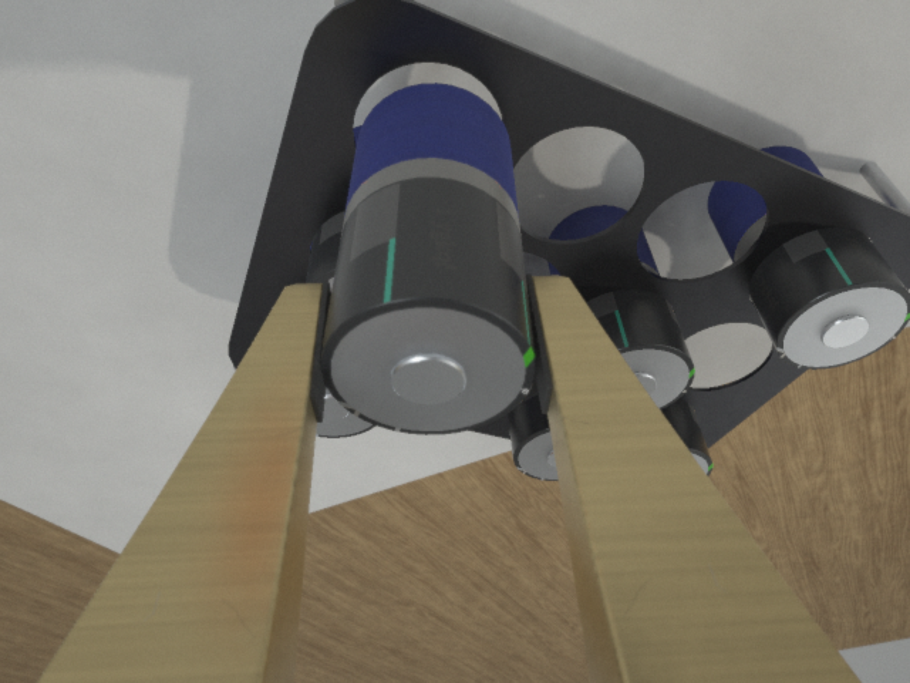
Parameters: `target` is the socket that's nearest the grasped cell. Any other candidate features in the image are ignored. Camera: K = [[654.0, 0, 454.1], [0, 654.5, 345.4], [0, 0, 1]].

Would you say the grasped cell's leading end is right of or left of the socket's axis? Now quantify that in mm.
1.1 mm right
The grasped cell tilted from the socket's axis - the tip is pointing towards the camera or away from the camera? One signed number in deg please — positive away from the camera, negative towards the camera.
0
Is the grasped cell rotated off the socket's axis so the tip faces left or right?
right
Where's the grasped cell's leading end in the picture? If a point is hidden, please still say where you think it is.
(434, 155)
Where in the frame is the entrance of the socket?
(428, 136)
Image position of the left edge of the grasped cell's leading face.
(357, 156)
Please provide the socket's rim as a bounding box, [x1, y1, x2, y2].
[353, 62, 502, 199]
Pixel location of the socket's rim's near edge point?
(425, 62)
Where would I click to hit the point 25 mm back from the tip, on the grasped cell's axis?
(432, 228)
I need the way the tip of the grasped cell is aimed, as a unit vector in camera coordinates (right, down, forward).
[-0.01, -0.75, 0.66]
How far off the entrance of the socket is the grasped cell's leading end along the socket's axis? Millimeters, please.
7.7 mm
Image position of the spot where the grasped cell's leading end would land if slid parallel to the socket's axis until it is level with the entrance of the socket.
(433, 136)
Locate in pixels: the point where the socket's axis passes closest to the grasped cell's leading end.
(429, 155)
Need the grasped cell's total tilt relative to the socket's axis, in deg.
2
